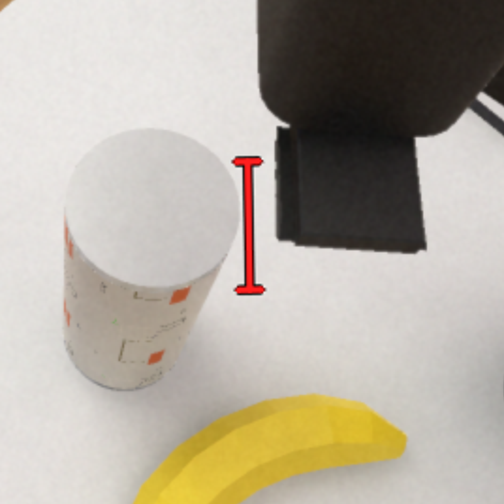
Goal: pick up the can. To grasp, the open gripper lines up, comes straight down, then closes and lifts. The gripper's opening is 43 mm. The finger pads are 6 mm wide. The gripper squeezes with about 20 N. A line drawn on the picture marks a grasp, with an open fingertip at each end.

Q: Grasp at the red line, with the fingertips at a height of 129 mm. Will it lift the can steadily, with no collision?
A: No.
